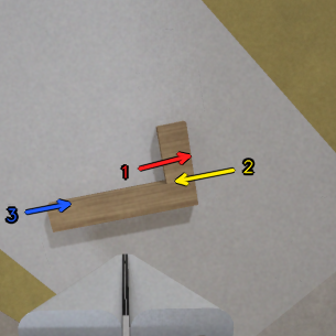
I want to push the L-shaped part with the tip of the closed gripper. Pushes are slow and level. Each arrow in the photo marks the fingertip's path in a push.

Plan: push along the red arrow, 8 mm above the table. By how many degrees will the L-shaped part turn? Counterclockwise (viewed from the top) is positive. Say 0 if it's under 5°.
-11
